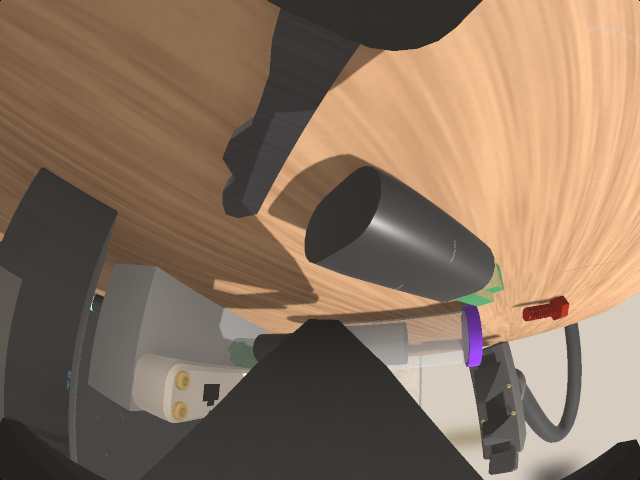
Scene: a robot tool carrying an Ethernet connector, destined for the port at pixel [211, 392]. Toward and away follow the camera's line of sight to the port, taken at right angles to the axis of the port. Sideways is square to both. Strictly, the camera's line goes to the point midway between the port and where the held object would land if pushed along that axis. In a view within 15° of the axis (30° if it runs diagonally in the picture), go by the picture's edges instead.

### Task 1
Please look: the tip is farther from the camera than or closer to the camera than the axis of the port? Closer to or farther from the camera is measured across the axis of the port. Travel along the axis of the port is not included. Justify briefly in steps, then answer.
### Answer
Tip at (238, 353), port at (211, 392)
Gap along the axis ≈ 4.6 mm
Pushed straight in, it lands at (228, 351)
Its miss has a component of 10.7 px farther from the camera
Scale that way ≈ 1.2 px/mm
Offset = 10.7 / 1.2 = 8.9 mm
Answer: farther
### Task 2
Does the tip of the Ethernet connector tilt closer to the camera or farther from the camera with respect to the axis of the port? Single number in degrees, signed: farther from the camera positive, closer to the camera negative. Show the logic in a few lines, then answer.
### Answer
If it were straight, the Ethernet connector would be seen about 64° from end-on
It's seen about 45° from end-on
Its back end leans 64 - 45 = 19° closer to the camera, so its tip points farther from the camera
Answer: 19
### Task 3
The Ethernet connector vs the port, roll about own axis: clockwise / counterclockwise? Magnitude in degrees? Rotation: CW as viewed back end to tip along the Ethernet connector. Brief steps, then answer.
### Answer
Across its tip, its midline runs from (233, 360) to (243, 345)
Matched to the port, that would run from (237, 363) to (239, 342)
So it's rolled about 36° clockwise
Answer: 36° clockwise
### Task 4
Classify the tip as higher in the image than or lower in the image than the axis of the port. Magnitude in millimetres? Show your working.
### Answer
Tip at (238, 353), port at (211, 392)
Gap along the axis ≈ 4.6 mm
Pushed straight in, it lands at (228, 351)
Its miss has a component of 43.8 px up in the image
Scale that way ≈ 2.37 px/mm
Offset = 43.8 / 2.37 = 18.5 mm
Answer: 18.5 mm higher
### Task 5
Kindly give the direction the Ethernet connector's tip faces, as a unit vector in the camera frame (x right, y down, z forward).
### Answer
[-0.89, 0.22, 0.39]
